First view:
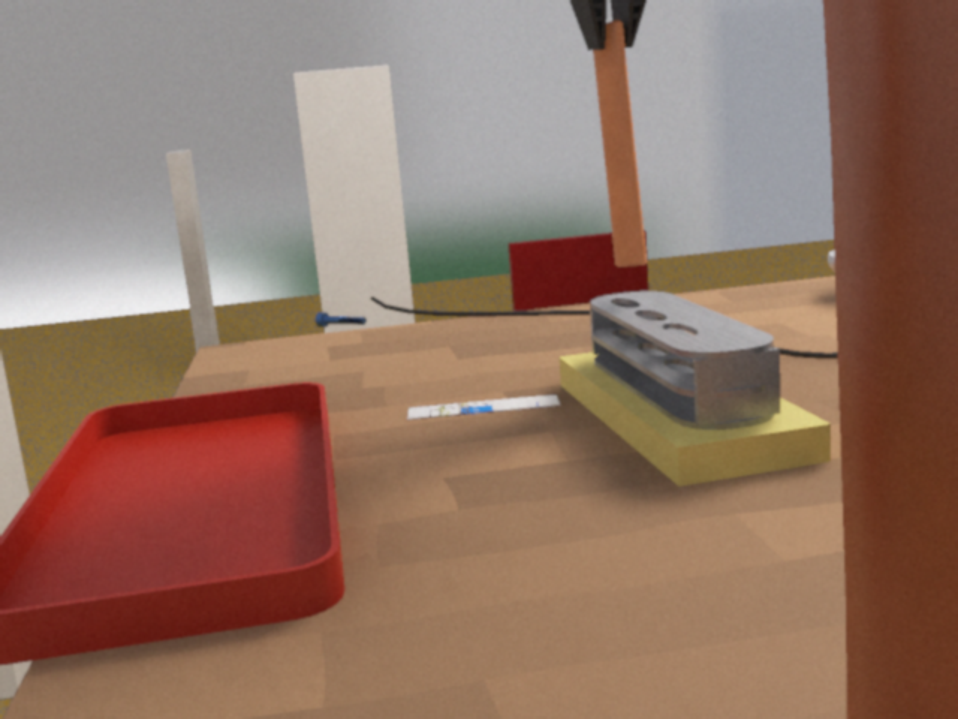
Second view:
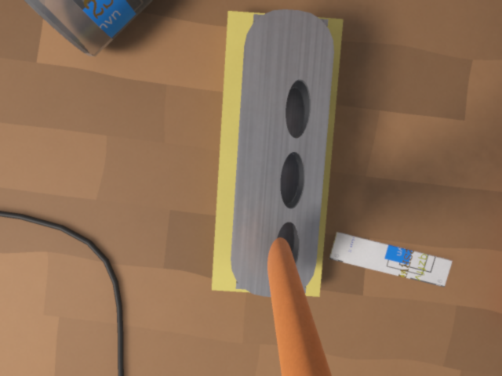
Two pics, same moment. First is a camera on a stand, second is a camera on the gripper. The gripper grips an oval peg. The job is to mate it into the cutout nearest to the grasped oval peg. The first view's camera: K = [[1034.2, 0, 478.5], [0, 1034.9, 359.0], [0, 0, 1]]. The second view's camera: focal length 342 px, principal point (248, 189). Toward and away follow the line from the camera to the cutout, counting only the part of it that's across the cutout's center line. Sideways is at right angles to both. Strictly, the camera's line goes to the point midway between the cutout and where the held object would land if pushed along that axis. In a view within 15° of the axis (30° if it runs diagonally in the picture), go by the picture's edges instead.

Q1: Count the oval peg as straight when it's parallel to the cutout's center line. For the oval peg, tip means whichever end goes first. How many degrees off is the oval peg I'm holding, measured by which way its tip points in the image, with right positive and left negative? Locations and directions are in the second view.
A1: 3.0°

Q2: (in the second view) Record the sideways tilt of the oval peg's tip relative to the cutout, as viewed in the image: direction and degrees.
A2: Right, 3.0°

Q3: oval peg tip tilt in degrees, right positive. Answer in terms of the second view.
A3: 3.0

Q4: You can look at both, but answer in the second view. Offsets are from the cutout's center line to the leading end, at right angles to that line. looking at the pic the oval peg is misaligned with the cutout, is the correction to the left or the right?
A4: to the right

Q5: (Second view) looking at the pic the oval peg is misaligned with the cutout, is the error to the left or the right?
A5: to the left

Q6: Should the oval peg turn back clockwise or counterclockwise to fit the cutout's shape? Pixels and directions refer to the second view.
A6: clockwise

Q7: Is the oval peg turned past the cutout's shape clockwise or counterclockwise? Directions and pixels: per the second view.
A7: counterclockwise

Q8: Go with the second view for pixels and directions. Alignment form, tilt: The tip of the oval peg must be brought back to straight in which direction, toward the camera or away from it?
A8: The tip must be brought back 7.5° away from the camera.

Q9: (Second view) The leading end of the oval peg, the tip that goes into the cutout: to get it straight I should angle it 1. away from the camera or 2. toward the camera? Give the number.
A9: 1
